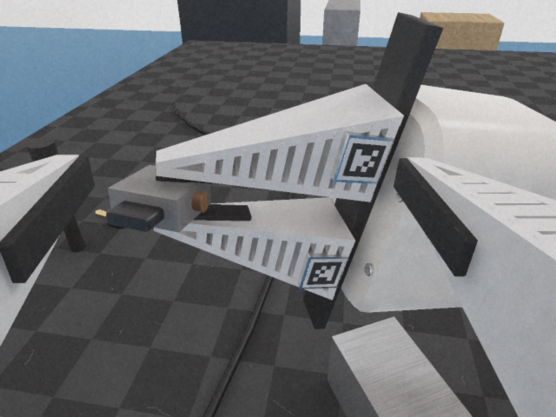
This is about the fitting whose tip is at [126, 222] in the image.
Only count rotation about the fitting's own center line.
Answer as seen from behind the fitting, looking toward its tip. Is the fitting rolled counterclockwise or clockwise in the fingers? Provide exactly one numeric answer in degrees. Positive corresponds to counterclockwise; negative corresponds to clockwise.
-11
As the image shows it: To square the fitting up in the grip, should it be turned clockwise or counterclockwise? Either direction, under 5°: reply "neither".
clockwise
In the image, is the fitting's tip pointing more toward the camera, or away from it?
toward
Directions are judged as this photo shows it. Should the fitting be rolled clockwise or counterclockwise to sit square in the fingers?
clockwise
